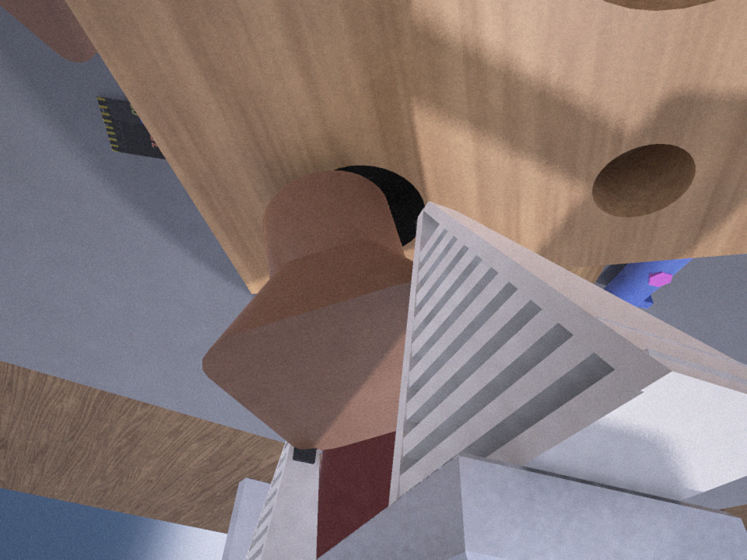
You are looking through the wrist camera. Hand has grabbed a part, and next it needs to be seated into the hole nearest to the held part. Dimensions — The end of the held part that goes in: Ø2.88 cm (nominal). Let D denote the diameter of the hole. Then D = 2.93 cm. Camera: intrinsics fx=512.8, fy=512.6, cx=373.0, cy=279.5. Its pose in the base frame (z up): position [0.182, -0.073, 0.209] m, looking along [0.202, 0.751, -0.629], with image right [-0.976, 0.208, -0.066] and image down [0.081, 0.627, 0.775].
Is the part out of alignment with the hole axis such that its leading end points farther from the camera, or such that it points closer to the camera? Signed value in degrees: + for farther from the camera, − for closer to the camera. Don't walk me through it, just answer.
-1
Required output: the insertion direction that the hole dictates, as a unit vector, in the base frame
[0.00, 0.00, -1.00]
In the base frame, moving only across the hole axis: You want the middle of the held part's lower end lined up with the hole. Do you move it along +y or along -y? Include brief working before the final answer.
Move right ≈ 9.0 mm, along [-0.94, 0.35, 0.00]
Move farther from the camera ≈ 2.9 mm, along [0.35, 0.94, 0.00]
y: 9.0 × 0.35 + 2.9 × 0.94 = 5.9 mm
So: +y
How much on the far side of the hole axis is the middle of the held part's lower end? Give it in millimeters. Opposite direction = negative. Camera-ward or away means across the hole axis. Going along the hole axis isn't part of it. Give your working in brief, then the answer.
Leading end at (325, 216), hole at (365, 213)
Gap along the axis ≈ 5.7 mm
Pushed straight in, it lands at (328, 199)
Its miss has a component of 8.8 px closer to the camera
Scale that way ≈ 3.07 px/mm
Offset = 8.8 / 3.07 = 2.9 mm
So: -2.9
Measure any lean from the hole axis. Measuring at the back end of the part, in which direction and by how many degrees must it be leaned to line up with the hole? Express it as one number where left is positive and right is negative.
+17°
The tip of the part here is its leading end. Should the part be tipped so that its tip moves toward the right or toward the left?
Its tip should move toward the right.
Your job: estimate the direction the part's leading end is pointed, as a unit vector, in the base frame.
[0.26, -0.12, -0.96]
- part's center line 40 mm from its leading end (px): (361, 372)
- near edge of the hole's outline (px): (373, 166)
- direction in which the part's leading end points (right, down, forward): [-0.22, -0.79, 0.57]
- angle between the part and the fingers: 16 degrees
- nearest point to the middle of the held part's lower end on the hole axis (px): (363, 230)
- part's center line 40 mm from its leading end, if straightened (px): (298, 370)
